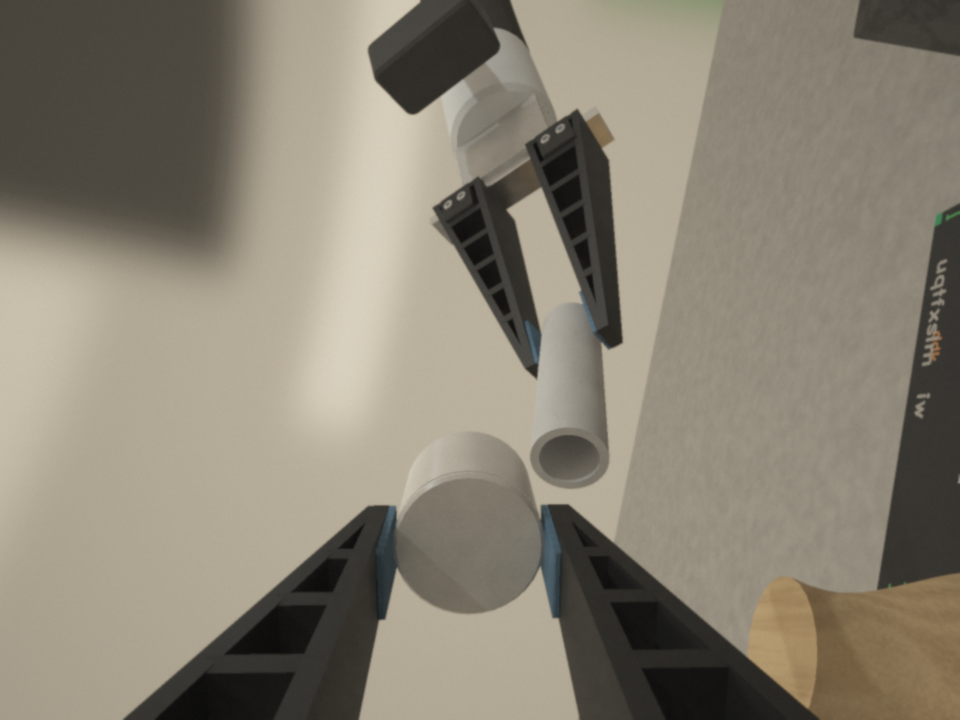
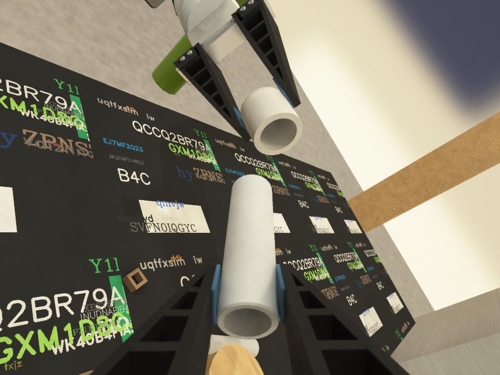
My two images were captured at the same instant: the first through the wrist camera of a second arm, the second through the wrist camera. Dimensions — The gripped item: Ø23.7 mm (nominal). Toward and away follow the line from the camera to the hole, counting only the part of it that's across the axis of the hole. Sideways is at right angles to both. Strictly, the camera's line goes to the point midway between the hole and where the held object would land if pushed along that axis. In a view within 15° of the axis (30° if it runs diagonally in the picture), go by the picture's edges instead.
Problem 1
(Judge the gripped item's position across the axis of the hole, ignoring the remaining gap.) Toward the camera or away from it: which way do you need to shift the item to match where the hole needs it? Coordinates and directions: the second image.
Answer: Toward

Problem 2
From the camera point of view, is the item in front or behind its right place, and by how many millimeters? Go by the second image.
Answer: Behind, 6.4 mm

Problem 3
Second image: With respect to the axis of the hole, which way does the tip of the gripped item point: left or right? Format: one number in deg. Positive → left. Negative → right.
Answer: -12

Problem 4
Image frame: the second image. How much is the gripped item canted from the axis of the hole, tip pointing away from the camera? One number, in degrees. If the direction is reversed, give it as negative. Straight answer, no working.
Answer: 19
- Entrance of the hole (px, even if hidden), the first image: (468, 491)
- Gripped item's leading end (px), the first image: (569, 459)
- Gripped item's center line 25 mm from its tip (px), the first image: (570, 411)
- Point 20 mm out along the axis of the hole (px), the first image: (468, 464)
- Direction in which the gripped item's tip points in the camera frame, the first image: [-0.13, 0.51, -0.85]
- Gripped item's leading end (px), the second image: (251, 191)
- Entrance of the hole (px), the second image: (278, 135)
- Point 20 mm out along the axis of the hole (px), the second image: (290, 155)
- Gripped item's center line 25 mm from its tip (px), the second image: (250, 218)
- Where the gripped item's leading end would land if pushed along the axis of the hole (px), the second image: (239, 162)
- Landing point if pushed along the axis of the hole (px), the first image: (585, 492)

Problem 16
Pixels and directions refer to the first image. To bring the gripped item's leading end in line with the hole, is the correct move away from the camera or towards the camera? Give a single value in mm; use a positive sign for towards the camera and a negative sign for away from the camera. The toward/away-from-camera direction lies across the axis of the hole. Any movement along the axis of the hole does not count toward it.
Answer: 7.6

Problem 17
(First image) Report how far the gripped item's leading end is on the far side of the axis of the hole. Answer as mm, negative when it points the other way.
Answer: 7.6
